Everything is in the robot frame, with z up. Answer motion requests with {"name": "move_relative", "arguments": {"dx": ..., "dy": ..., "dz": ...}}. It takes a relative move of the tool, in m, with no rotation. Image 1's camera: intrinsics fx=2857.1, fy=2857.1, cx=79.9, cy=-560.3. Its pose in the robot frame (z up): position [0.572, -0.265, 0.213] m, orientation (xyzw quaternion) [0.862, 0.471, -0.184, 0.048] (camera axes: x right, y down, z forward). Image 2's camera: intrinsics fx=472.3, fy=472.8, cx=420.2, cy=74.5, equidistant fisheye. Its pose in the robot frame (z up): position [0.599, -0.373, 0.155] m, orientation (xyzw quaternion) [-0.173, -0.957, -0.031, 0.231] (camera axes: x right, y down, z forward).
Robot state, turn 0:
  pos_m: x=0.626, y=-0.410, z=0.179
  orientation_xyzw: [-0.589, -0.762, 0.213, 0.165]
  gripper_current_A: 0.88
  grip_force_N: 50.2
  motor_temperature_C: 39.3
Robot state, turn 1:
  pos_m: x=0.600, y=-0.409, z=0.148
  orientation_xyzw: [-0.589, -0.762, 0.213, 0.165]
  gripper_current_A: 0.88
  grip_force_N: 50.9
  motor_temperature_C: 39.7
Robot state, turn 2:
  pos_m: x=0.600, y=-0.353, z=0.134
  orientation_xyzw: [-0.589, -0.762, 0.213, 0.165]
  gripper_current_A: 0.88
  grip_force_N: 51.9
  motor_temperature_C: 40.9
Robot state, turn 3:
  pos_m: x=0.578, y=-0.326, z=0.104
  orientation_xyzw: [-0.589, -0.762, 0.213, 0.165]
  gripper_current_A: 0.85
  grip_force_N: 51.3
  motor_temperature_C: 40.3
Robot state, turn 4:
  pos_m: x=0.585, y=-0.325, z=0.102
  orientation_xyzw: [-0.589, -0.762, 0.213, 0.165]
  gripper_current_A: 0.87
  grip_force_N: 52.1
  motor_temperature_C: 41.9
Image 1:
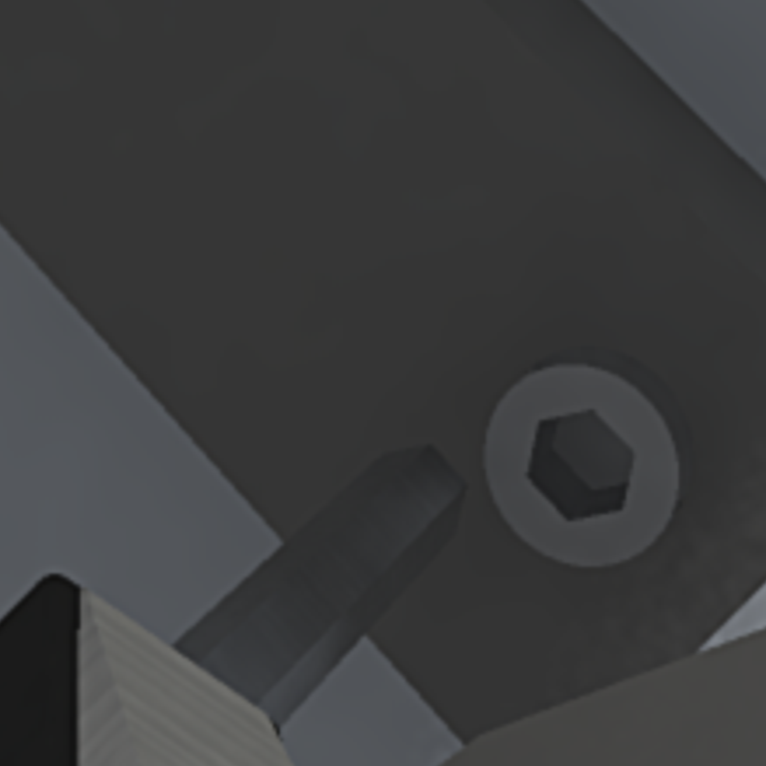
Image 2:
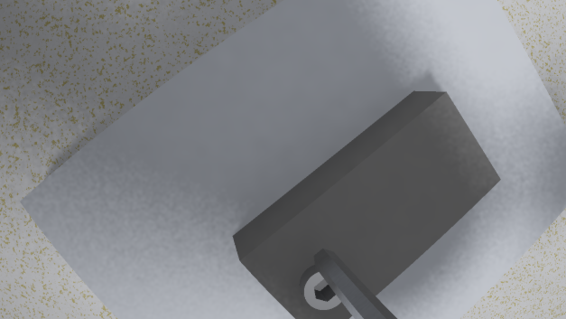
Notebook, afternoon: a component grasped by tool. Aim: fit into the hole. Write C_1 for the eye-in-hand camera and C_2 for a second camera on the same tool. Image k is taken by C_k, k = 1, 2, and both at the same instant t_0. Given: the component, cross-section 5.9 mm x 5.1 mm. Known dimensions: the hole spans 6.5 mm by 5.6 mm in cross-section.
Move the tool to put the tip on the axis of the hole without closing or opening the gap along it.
{"name": "move_relative", "arguments": {"dx": 0.003, "dy": 0.009, "dz": 0.000}}
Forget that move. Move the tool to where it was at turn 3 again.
{"name": "move_relative", "arguments": {"dx": -0.007, "dy": -0.001, "dz": 0.002}}
